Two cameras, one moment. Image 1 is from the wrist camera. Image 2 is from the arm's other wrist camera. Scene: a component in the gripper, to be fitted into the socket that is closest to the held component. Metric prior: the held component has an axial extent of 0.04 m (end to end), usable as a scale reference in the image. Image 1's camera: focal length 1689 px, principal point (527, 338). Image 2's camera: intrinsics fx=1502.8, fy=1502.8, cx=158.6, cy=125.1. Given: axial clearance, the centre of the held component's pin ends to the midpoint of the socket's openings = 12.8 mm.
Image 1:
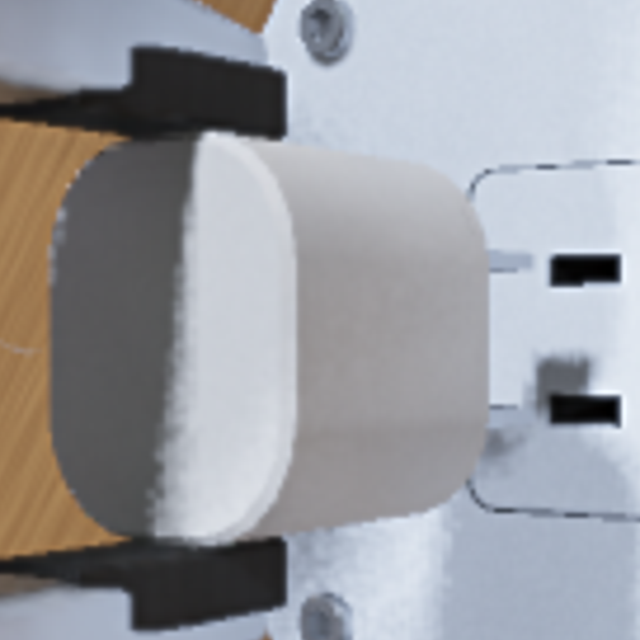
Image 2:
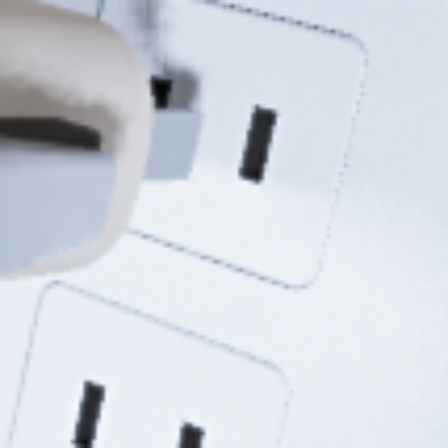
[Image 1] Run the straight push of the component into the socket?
Yes. It's lined up and straight, so slide it straight in.
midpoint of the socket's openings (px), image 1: (584, 340)
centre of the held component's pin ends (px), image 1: (505, 338)
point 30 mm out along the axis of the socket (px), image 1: (382, 340)
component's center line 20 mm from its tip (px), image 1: (357, 338)
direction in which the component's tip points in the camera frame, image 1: [0.54, 0.00, 0.84]
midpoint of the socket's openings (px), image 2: (204, 128)
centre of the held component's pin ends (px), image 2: (137, 127)
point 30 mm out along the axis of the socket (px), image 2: (24, 129)
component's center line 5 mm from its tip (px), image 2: (107, 127)
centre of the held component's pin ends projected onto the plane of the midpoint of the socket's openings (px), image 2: (206, 127)
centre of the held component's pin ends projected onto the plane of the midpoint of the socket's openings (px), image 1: (582, 338)
